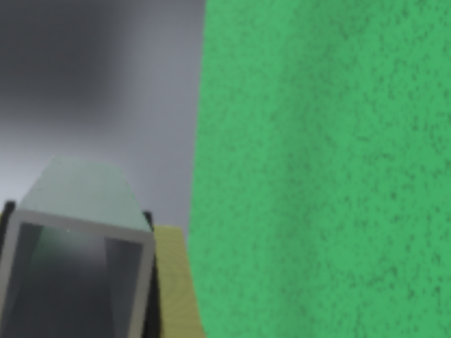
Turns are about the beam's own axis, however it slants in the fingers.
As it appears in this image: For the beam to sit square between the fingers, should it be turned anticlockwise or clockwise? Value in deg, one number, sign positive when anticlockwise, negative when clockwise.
5
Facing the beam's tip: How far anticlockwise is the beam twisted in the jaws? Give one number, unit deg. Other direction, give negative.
5
